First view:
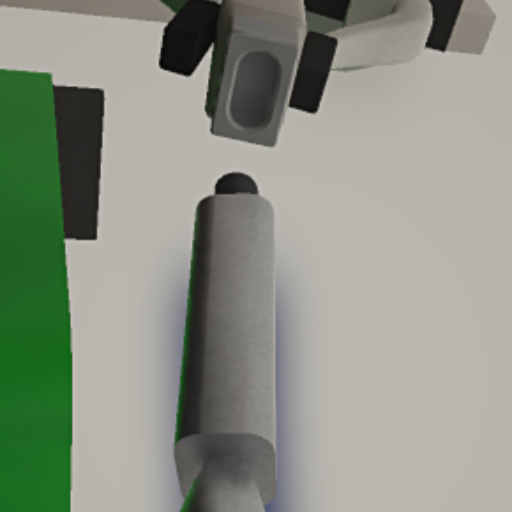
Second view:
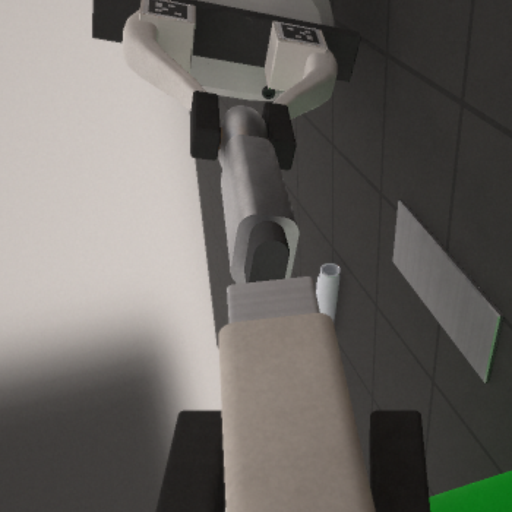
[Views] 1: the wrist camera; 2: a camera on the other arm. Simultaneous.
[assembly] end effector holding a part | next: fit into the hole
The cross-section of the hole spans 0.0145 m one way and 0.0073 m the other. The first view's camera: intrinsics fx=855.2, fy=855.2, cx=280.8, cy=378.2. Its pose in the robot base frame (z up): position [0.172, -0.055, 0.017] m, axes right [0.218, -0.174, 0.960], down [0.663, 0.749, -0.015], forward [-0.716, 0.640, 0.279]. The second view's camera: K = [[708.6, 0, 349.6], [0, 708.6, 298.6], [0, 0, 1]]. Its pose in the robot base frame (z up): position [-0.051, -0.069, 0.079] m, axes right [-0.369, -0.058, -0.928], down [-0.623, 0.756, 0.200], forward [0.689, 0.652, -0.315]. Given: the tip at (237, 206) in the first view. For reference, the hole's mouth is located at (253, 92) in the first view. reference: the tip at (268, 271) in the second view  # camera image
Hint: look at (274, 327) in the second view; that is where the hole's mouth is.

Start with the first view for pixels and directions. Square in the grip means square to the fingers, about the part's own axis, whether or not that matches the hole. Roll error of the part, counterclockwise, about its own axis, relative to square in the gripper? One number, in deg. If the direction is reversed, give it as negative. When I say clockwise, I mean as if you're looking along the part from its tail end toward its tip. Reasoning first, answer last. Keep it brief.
Across its tip, its midline runs from (217, 206) to (257, 205)
Square in the fingers, that would run from (217, 206) to (257, 205)
So it's rolled about 0°
=> 0
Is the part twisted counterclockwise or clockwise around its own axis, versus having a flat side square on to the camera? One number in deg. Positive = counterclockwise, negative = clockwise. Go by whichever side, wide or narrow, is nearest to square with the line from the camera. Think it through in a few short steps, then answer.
Across its tip, its midline runs from (217, 206) to (257, 205)
Square to the camera, that would run from (217, 205) to (257, 207)
So it's rolled about 5° counterclockwise
=> 5
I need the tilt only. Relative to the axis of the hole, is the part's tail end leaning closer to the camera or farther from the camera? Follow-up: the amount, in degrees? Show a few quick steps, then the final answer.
Tip at (237, 206)
50 mm back along its center line: (227, 455)
If it were straight, that would be at (227, 414)
The difference has a component of 44.2 px farther from the camera
At about 5.83 px/mm, that's 44.2 / 5.83 = 7.6 mm
Its tail end leans asin(7.6 / 50) = 9° that way, so its tip points closer to the camera
=> 9° farther
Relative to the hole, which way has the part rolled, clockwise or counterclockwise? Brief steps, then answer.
Across its tip, its midline runs from (217, 206) to (257, 205)
Matched to the hole, that would run from (217, 202) to (257, 210)
So it's rolled about 14° counterclockwise
=> counterclockwise
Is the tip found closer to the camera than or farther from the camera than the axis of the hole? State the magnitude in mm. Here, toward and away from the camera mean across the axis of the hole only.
9.0 mm farther
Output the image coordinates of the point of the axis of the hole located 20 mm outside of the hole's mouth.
(252, 141)
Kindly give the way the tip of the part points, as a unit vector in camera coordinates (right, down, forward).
[-0.01, -0.76, 0.65]
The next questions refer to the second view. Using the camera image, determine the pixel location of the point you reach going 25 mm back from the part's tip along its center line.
(257, 215)
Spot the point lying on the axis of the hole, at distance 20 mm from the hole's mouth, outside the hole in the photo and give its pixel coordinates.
(264, 250)
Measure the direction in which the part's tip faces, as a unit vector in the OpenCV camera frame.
[0.19, 0.53, -0.83]
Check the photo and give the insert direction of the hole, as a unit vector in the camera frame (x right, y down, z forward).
[0.17, 0.65, -0.74]
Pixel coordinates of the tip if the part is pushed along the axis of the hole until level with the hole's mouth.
(281, 368)
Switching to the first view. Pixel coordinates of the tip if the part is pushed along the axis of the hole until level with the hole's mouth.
(240, 138)
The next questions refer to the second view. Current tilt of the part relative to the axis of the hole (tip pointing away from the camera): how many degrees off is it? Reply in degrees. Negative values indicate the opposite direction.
-9
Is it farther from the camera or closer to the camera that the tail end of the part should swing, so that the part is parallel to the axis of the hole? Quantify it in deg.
9° closer
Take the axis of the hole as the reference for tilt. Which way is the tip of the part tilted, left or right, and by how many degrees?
Right, 2 degrees
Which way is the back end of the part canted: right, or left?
It's canted left.
